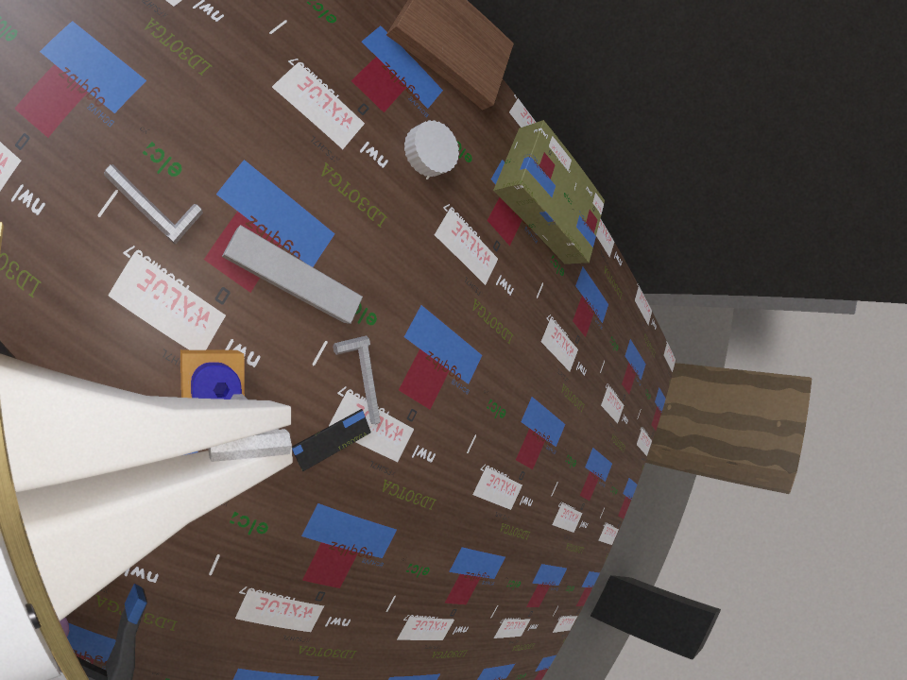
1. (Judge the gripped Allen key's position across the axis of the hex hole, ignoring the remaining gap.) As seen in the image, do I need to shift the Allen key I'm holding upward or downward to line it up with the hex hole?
downward

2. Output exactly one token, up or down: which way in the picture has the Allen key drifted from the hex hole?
up

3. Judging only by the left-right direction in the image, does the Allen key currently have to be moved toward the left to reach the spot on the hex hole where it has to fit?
Yes

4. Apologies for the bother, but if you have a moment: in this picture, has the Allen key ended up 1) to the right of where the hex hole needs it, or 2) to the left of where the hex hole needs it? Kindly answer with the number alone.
1
